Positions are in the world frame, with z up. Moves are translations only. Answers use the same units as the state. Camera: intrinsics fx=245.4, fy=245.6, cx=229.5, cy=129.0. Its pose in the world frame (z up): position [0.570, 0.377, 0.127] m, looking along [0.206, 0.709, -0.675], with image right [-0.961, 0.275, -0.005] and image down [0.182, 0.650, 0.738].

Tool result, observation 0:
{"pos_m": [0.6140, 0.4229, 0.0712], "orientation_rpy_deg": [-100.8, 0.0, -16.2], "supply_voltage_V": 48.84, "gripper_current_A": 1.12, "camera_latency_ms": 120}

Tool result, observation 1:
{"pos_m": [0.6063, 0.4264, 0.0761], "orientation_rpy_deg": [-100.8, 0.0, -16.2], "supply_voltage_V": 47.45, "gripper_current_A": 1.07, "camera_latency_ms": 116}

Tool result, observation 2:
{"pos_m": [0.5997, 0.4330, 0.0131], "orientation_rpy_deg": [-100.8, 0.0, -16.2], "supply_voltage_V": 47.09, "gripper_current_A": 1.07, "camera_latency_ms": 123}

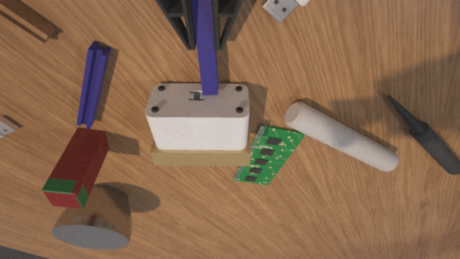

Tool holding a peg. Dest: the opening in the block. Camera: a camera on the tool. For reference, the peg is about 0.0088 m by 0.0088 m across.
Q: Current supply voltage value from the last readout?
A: 47.09 V
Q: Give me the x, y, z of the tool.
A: [0.5997, 0.4330, 0.0131]
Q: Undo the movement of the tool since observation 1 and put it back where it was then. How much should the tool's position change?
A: [0.0066, -0.0066, 0.0630]
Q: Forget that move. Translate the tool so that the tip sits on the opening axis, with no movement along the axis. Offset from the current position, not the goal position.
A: [0.0076, -0.0022, 0.0031]
